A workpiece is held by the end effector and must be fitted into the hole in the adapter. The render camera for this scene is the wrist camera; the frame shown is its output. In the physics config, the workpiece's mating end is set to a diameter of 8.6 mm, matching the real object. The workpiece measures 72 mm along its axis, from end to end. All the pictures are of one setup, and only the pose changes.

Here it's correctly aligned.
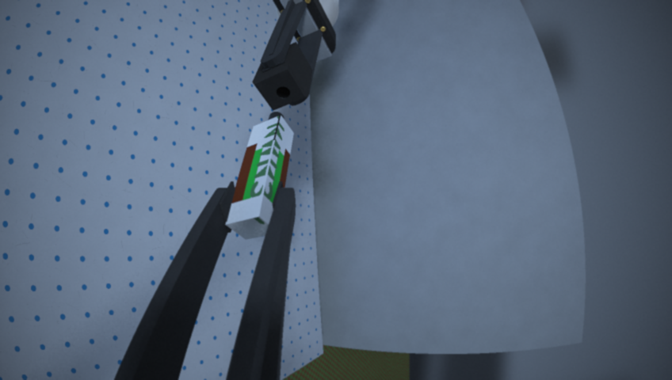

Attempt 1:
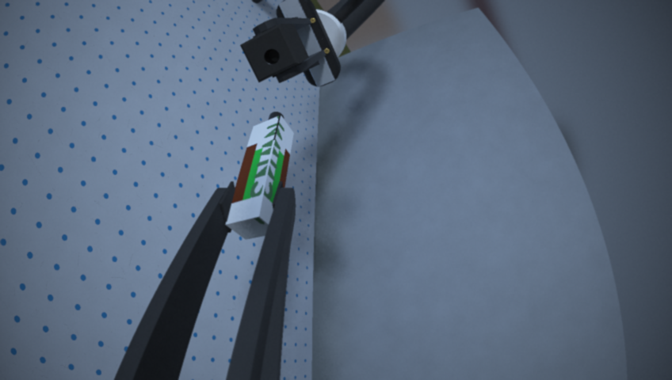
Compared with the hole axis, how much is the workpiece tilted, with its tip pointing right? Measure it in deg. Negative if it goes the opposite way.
-2.8
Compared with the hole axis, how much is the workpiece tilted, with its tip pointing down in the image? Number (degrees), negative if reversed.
-20.8
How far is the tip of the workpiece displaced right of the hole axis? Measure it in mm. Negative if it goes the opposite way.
3.2

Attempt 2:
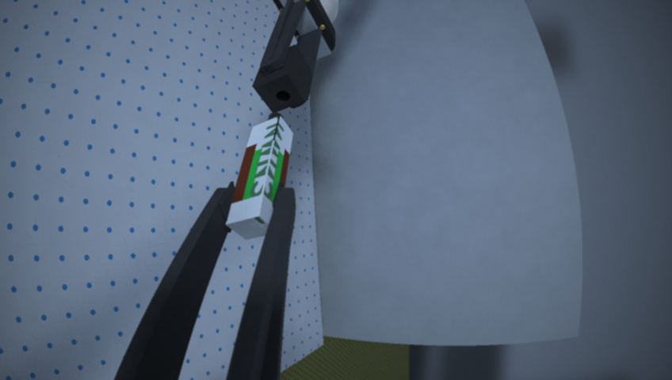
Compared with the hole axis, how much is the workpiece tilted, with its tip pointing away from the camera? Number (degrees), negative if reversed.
2.6
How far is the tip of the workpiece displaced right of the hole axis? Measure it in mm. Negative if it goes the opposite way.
-1.1
